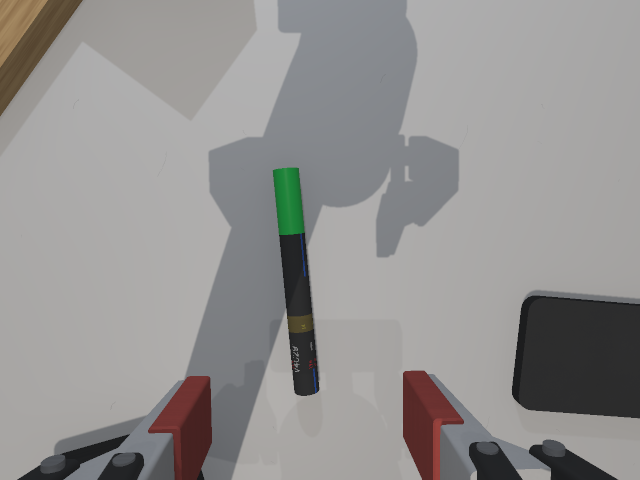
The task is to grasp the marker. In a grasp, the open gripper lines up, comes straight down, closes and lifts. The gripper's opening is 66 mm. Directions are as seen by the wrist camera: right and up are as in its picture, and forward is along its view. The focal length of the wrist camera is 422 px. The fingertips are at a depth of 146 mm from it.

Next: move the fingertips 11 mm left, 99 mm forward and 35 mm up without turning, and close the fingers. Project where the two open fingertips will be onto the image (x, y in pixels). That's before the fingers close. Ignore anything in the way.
[236, 280] and [350, 278]

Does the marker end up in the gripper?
No

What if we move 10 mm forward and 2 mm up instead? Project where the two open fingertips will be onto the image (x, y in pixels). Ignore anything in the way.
[218, 393] and [397, 389]

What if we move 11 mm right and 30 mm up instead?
[242, 323] and [433, 319]
